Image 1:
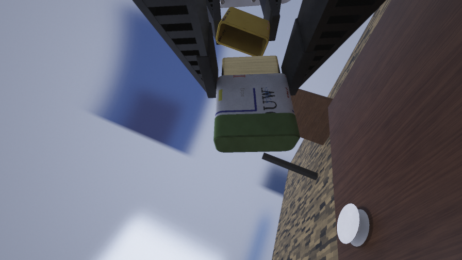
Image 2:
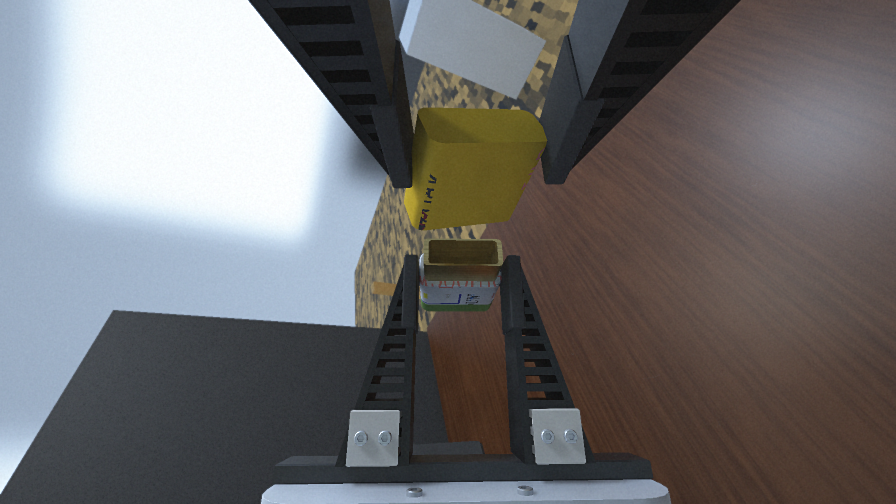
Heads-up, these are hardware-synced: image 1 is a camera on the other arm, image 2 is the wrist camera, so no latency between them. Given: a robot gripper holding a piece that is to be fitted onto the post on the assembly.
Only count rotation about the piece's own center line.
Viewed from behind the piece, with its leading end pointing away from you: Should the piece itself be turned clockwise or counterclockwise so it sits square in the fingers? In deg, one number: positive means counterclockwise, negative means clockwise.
-18.2
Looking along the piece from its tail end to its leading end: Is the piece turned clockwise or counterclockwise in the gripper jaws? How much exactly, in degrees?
18.2 degrees counterclockwise
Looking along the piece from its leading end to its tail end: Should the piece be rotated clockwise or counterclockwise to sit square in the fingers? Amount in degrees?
18.2 degrees counterclockwise
